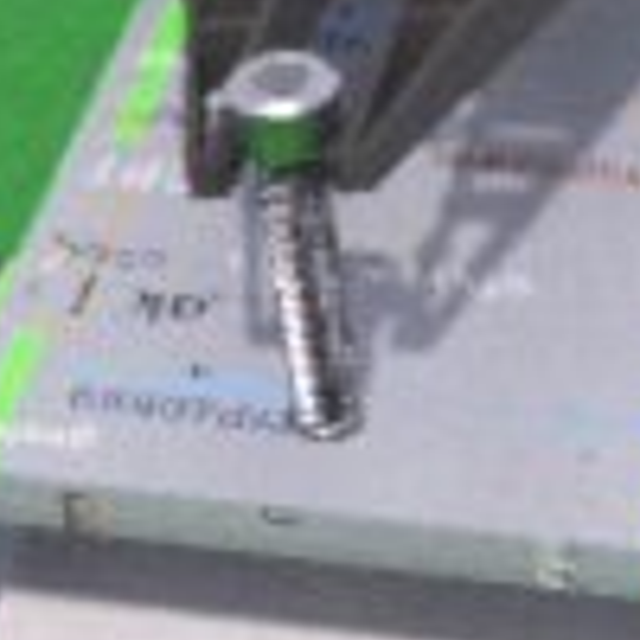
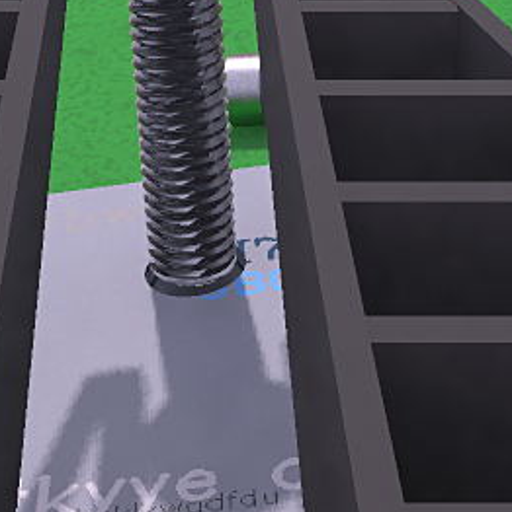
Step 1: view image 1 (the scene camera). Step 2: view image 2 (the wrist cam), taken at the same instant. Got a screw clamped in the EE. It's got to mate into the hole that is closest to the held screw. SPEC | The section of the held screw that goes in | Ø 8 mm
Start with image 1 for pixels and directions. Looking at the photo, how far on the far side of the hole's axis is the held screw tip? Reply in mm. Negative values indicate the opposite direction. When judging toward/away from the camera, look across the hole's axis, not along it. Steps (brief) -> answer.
Image 1: lower end at (327, 413), hole at (326, 417)
Image 2: lower end at (193, 263), hole at (195, 267)
Let g be the gap along the axis, d the offset away from image 1's camera, and s the offset to the right in image 1
s ≈ 0.1 mm
In image 1 it looks 0.4 mm out along the axis: 0.8 g + 0.6 d = 0.4
In image 2 it looks 0.4 mm out along the axis: 0.85 g - 0.52 d - 0.07 s = 0.4
Solving: g = 0.5 mm, d = 0.0 mm
So: 0.0
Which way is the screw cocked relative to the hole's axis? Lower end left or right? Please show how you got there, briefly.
Lower end at (327, 413)
30 mm back along its center line: (295, 191)
If it were straight, that would be at (321, 192)
The difference has a component of 25.4 px left
At about 9.2 px/mm, that's 25.4 / 9.2 = 2.8 mm
Its rear end leans asin(2.8 / 30) = 5° that way, so its lower end points right
So: right
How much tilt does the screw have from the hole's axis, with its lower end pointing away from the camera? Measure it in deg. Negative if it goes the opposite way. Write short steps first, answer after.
Lower end at (327, 413)
30 mm back along its center line: (295, 191)
If it were straight, that would be at (321, 192)
The difference has a component of 2.4 px farther from the camera
At about 5.18 px/mm, that's 2.4 / 5.18 = 0.5 mm
Its rear end leans asin(0.5 / 30) = 1° that way, so its lower end points closer to the camera
So: -1
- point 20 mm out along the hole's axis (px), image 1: (322, 271)
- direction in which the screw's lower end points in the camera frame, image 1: [0.11, 0.84, 0.52]
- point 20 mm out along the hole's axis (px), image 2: (159, 64)
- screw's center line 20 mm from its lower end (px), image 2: (178, 56)
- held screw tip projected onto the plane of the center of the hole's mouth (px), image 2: (194, 267)
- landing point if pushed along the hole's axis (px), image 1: (327, 417)
